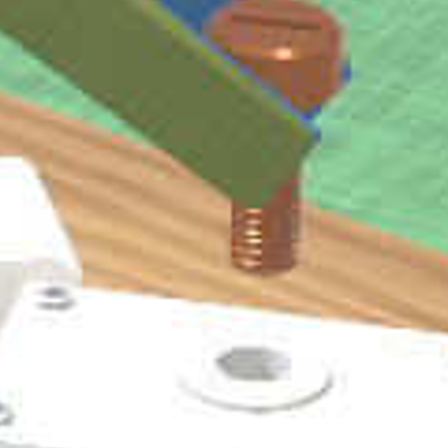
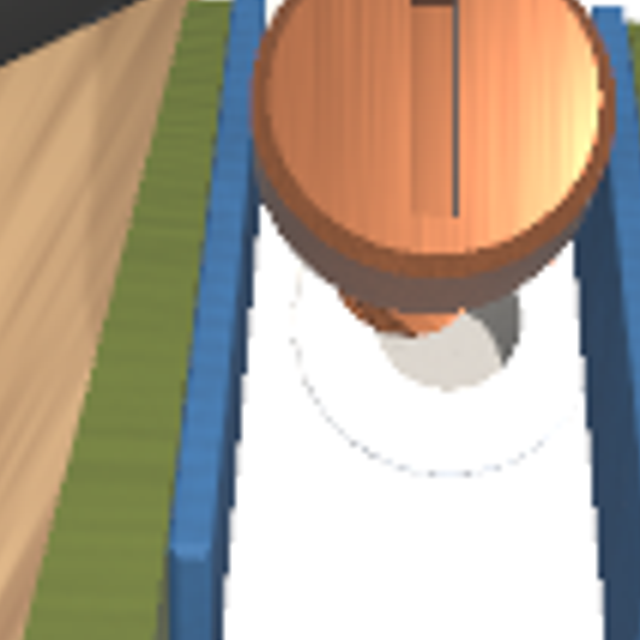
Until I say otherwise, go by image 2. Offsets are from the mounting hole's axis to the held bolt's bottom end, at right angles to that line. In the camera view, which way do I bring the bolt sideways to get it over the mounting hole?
To the right
